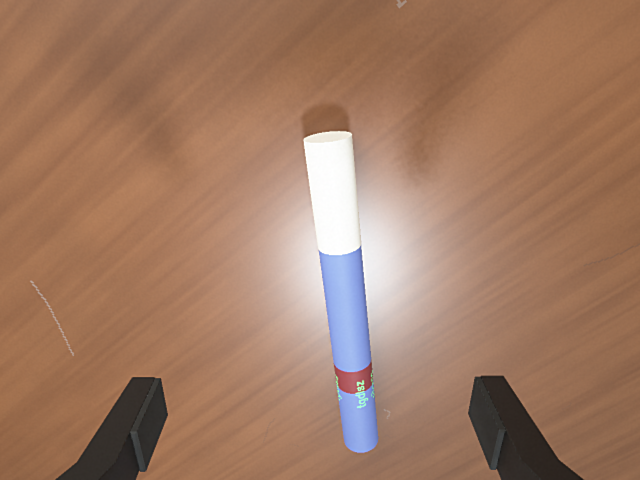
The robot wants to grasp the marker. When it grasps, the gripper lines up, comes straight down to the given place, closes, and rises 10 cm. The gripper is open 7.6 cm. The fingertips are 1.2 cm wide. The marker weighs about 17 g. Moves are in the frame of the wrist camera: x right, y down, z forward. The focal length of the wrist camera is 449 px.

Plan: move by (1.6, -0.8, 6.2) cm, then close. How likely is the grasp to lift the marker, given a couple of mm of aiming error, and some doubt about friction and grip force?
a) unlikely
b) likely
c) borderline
a

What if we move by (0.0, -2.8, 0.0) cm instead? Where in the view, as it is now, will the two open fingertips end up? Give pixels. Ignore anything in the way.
(165, 285) and (470, 284)
